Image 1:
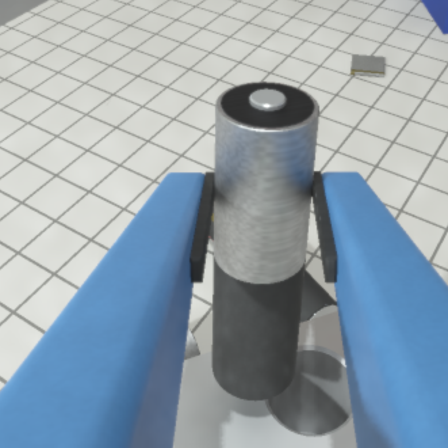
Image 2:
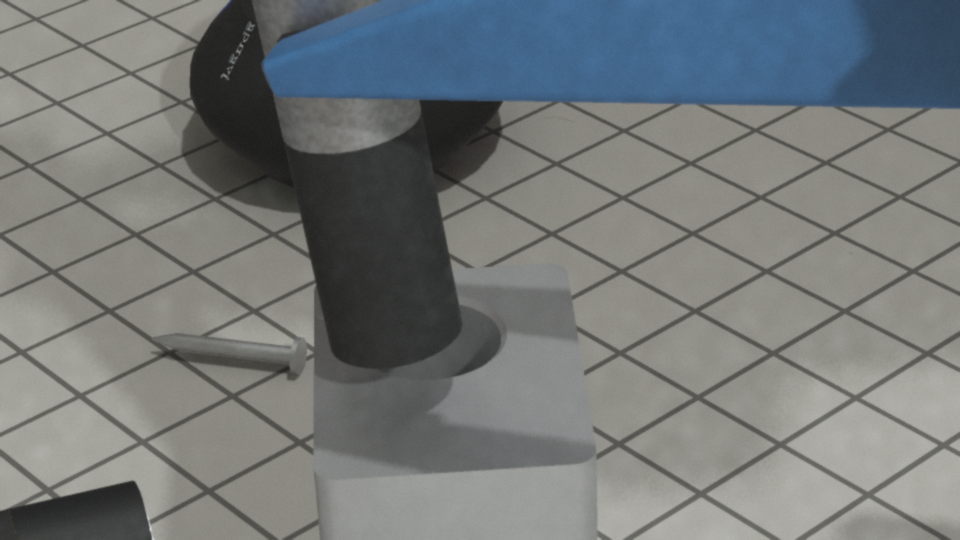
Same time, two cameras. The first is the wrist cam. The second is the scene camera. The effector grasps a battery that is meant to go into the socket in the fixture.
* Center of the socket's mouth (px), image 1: (311, 388)
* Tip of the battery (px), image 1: (253, 365)
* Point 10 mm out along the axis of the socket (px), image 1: (312, 362)
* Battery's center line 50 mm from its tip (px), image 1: (263, 174)
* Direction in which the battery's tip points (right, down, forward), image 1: [-0.04, 0.89, 0.45]
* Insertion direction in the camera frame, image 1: [0.01, 0.82, 0.58]
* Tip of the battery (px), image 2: (396, 336)
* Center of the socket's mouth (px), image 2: (430, 335)
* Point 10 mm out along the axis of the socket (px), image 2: (426, 276)
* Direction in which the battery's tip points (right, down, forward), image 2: [0.17, 0.88, 0.45]
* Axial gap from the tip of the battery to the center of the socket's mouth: 8.3 mm
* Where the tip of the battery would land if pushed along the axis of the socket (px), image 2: (400, 386)
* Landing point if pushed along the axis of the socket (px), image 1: (254, 387)
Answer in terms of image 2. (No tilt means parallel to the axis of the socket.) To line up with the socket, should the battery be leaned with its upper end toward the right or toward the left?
Its upper end should be leaned toward the right.
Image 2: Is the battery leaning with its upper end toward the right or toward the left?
Its upper end is leaning toward the left.
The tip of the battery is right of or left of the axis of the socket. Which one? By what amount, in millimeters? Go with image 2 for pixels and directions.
Left, 4.6 mm
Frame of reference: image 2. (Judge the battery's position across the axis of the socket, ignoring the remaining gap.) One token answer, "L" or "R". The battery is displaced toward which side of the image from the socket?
L
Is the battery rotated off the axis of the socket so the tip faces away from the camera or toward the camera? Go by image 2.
Toward
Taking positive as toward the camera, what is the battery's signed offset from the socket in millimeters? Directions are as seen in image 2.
+12.0 mm
